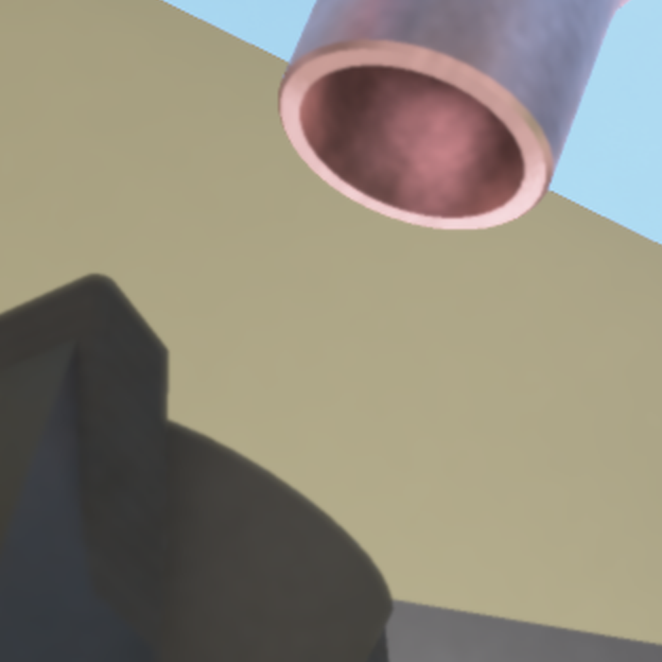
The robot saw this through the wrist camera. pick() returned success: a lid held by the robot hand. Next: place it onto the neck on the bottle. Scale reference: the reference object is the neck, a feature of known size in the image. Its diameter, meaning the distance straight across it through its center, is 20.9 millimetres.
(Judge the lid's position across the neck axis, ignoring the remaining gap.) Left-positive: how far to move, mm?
-2.1 mm

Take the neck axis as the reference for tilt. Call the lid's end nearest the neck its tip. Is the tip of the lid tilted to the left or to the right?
The tip is tilted to the right.

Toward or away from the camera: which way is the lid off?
Away from the camera

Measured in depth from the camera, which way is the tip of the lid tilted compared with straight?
Away from the camera

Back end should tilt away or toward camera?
away

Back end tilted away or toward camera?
toward
